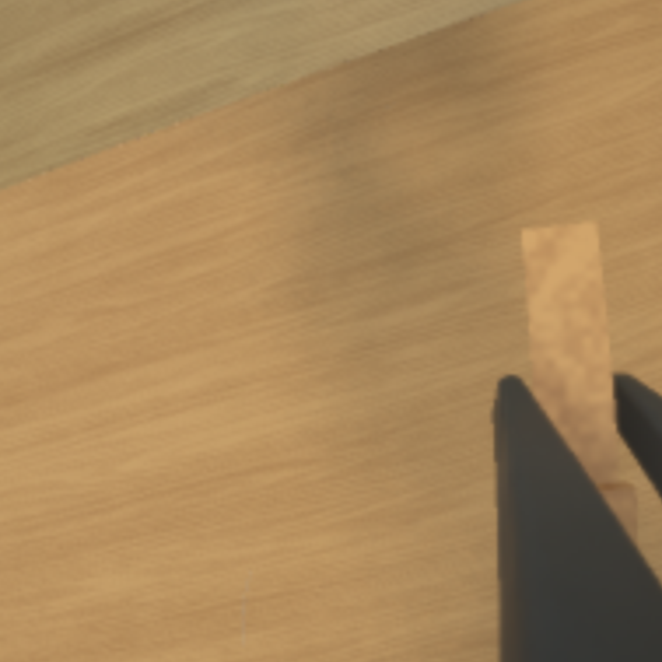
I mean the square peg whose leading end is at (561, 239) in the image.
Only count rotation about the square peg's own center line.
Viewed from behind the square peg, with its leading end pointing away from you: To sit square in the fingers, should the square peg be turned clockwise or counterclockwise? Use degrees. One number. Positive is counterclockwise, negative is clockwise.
-25
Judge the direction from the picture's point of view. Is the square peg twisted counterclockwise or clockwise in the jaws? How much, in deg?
25° counterclockwise
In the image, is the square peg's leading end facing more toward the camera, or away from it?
away
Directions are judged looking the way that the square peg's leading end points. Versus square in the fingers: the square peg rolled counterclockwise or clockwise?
counterclockwise
